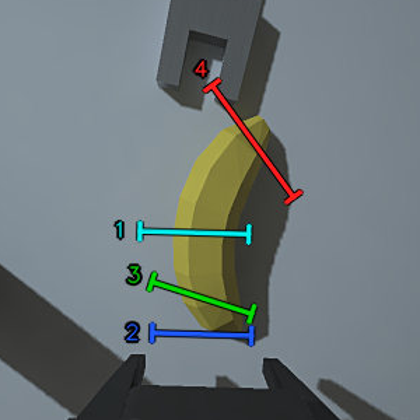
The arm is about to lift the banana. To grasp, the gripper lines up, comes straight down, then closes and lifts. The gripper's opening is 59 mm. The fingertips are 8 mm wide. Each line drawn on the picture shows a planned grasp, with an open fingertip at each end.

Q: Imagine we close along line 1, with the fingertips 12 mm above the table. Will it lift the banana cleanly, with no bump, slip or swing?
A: Yes
